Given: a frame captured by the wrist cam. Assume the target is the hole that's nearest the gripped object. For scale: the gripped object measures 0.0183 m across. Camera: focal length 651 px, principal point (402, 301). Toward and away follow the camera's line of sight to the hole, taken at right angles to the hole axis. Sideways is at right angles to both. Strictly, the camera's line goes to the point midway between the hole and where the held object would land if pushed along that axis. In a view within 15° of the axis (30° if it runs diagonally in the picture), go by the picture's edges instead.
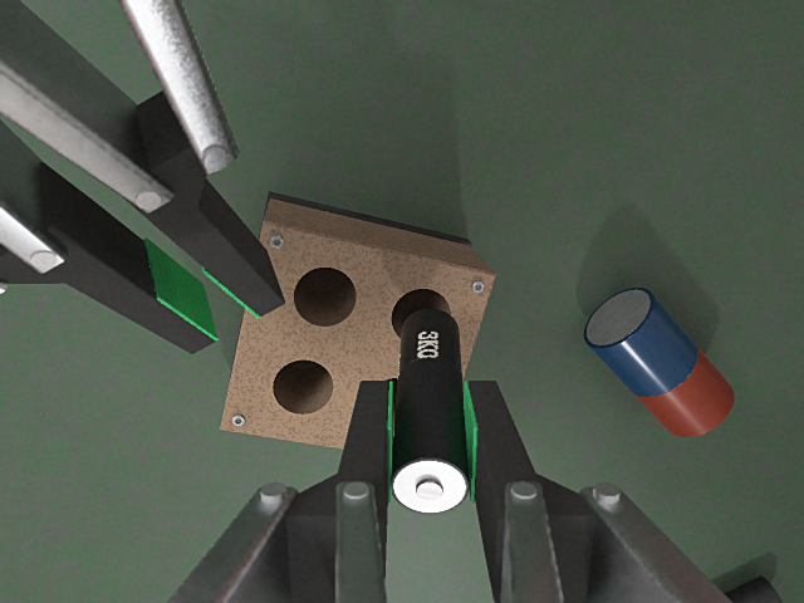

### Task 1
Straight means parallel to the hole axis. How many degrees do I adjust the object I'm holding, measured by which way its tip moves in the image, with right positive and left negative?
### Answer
-14°

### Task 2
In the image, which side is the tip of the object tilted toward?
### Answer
Right

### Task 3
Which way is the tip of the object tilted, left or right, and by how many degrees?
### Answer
Right, 14 degrees

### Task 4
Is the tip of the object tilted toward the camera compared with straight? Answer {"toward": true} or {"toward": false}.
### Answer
{"toward": true}

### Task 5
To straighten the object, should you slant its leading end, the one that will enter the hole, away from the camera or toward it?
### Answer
away

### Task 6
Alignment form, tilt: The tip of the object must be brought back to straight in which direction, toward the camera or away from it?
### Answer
The tip must be brought back 7° away from the camera.
